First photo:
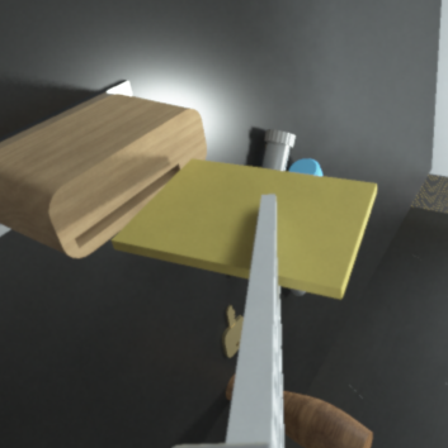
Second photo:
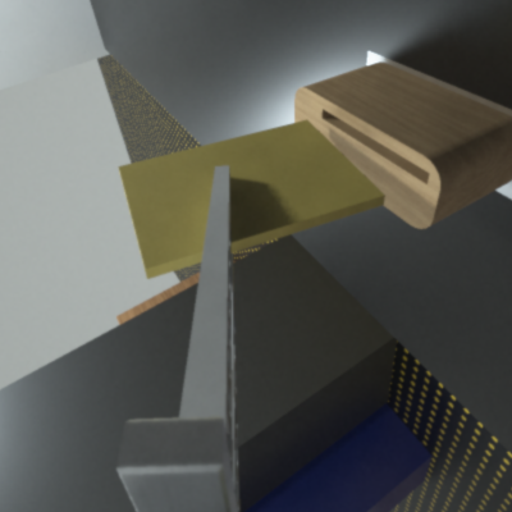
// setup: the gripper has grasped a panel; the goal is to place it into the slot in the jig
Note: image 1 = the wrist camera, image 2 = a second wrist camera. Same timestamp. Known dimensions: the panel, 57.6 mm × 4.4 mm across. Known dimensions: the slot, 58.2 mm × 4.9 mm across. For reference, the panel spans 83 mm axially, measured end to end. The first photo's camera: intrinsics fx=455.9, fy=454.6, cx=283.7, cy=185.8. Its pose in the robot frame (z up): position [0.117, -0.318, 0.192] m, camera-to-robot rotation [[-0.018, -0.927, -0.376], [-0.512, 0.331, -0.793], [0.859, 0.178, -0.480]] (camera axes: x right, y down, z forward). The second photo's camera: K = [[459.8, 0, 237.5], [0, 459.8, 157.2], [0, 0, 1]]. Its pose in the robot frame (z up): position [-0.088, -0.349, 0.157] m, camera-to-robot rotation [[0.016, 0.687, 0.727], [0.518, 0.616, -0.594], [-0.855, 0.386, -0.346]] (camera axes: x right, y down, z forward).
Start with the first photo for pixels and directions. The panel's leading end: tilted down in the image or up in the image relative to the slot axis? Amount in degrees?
8 degrees down
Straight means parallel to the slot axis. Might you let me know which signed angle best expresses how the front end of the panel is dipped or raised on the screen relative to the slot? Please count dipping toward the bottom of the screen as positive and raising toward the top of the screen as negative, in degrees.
+8°
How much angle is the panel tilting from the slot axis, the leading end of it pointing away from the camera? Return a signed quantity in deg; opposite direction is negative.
-7
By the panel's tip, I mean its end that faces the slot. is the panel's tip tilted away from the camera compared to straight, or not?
no
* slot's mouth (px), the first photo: [133, 201]
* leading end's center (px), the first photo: [156, 198]
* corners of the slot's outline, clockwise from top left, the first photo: [74, 238], [178, 163], [180, 172], [78, 248]
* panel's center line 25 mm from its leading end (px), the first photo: [212, 208]
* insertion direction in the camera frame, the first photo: [-0.87, -0.24, 0.44]
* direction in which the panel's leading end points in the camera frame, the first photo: [-0.94, -0.14, 0.31]
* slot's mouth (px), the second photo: [369, 142]
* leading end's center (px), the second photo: [341, 157]
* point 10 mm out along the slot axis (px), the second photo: [349, 150]
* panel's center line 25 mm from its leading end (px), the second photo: [283, 173]
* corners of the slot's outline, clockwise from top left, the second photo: [322, 108], [429, 173], [427, 184], [321, 118]
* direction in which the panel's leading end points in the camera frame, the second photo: [0.94, -0.25, 0.25]
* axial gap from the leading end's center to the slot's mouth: 11.8 mm
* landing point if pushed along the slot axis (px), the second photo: [364, 147]
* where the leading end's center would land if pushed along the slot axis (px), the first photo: [135, 191]
